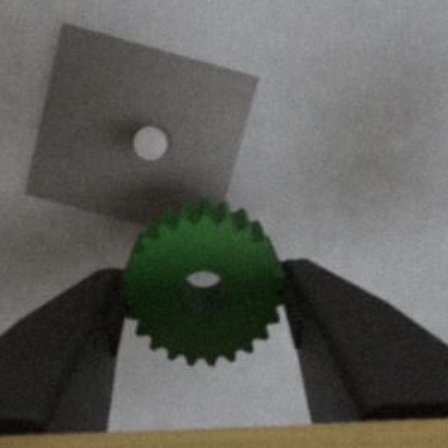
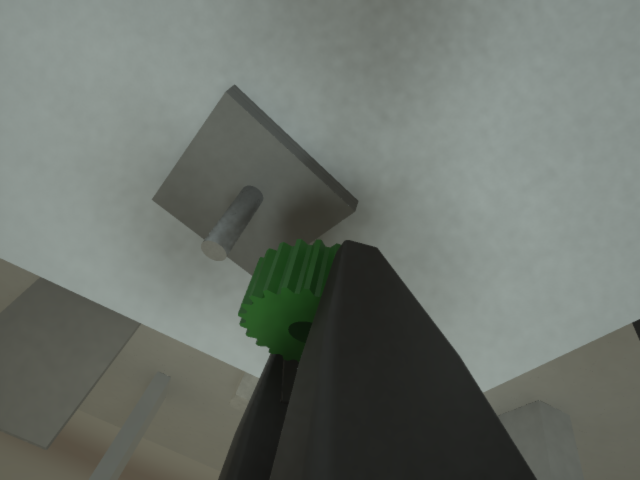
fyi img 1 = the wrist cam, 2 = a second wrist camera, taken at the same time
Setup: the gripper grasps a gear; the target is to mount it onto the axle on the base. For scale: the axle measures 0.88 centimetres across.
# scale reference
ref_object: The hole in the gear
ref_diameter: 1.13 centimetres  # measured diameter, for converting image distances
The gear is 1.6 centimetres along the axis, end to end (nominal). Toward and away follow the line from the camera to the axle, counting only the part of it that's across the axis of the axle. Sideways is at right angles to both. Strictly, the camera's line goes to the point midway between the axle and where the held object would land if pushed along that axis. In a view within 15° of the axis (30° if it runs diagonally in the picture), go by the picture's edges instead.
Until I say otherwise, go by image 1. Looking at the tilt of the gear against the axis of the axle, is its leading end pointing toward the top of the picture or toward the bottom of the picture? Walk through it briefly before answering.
Leading end at (203, 267)
10 mm back along its center line: (203, 283)
If it were straight, that would be at (203, 279)
The difference has a component of 4.0 px toward the bottom of the picture
At about 3.89 px/mm, that's 4.0 / 3.89 = 1.0 mm
Its tail end leans asin(1.0 / 10) = 6° that way, so its leading end points toward the top of the picture
Answer: up

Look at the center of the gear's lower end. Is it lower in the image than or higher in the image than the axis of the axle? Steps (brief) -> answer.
Leading end at (203, 267), axle at (150, 143)
Gap along the axis ≈ 3.5 mm
Pushed straight on, it lands at (203, 263)
Its miss has a component of 120.0 px toward the bottom of the picture
Scale that way ≈ 3.64 px/mm
Offset = 120.0 / 3.64 = 33.0 mm
Answer: lower

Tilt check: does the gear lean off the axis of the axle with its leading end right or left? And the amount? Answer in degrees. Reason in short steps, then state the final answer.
Leading end at (203, 267)
10 mm back along its center line: (203, 283)
If it were straight, that would be at (203, 279)
The difference has a component of 0.5 px left
At about 4.04 px/mm, that's 0.5 / 4.04 = 0.1 mm
Its tail end leans asin(0.1 / 10) = 1° that way, so its leading end points right
Answer: right, 1°

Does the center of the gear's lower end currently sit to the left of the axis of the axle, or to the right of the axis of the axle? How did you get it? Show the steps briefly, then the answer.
Leading end at (203, 267), axle at (150, 143)
Gap along the axis ≈ 3.5 mm
Pushed straight on, it lands at (203, 263)
Its miss has a component of 52.2 px right
Scale that way ≈ 3.69 px/mm
Offset = 52.2 / 3.69 = 14.1 mm
Answer: right
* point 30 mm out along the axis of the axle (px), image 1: (135, 148)
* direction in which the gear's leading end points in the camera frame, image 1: [0.02, -0.24, 0.97]
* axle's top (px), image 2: (213, 251)
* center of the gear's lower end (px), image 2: (319, 285)
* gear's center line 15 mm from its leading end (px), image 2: (309, 330)
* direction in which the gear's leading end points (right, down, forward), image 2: [0.18, -0.70, 0.69]
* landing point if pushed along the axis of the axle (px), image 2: (322, 277)

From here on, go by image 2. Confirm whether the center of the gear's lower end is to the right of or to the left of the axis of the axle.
right

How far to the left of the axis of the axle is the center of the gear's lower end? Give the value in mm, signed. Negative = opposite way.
-33.5
